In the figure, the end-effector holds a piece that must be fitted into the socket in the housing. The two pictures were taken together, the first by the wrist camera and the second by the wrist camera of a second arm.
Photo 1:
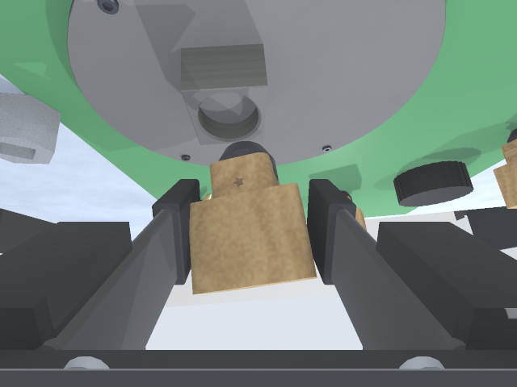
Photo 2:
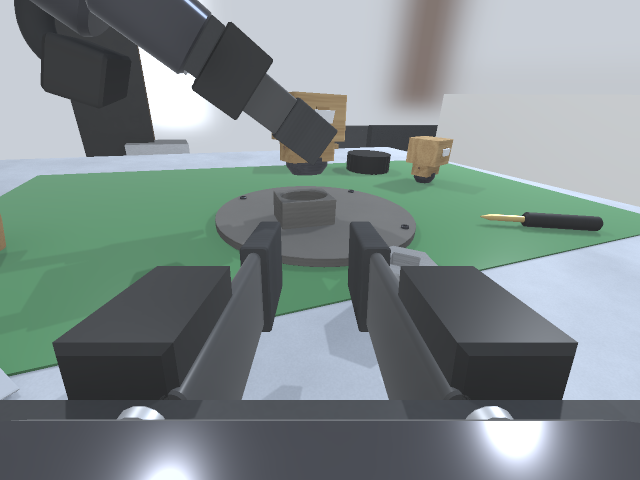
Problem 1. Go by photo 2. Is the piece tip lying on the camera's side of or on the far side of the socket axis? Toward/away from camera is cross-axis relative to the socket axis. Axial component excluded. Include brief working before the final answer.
Photo 2: leading end at [307, 173], socket at [303, 194]
Photo 1: leading end at [245, 154], socket at [228, 120]
Let g be the gap along the axis, d the offset away from photo 2's camera, and s the offset to the right in photo 2
s ≈ 2.0 mm
In photo 2 it looks 15.6 mm out along the axis: 0.96 g + 0.29 d = 15.6
In photo 1 it looks 6.0 mm across the axis (right is positive): 0.97 d - 0.24 s = 6.0
Solving: g = 14.2 mm, d = 6.7 mm
Answer: Far side

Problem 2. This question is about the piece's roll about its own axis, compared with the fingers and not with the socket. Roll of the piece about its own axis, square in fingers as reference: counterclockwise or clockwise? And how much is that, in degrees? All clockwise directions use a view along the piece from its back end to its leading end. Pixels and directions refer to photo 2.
13° counterclockwise

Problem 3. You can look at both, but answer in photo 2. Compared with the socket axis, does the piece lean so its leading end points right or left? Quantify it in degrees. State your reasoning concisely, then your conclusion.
Leading end at [307, 173]
50 mm back along its center line: [307, 98]
If it were straight, that would be at [309, 98]
The difference has a component of 1.3 px left
At about 1.5 px/mm, that's 1.3 / 1.5 = 0.9 mm
Its back end leans asin(0.9 / 50) = 1° that way, so its leading end points right
Answer: 1° right

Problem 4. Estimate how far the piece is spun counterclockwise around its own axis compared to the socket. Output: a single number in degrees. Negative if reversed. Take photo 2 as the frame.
13

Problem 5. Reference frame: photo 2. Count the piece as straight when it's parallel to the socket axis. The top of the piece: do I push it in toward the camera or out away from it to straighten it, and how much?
In toward the camera, 3 degrees

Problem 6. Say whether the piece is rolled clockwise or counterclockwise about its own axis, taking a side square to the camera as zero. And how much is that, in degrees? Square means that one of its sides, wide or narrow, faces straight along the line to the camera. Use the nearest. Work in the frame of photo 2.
30° counterclockwise

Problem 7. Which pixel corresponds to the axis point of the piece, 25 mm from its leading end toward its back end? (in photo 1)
[253, 212]

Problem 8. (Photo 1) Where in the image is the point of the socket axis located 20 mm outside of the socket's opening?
[231, 164]

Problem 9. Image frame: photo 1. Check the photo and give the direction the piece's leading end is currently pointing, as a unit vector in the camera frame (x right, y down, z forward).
[-0.13, -0.94, 0.32]

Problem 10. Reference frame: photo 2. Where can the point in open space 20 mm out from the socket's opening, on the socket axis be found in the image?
[304, 167]

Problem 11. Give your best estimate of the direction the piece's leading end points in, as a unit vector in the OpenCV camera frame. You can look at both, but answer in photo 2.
[-0.02, 0.93, 0.37]

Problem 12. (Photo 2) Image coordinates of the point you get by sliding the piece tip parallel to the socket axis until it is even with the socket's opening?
[306, 192]

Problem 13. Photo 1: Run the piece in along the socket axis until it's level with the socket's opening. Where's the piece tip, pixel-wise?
[243, 124]

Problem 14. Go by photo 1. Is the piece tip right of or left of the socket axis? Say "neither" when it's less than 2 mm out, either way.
Right
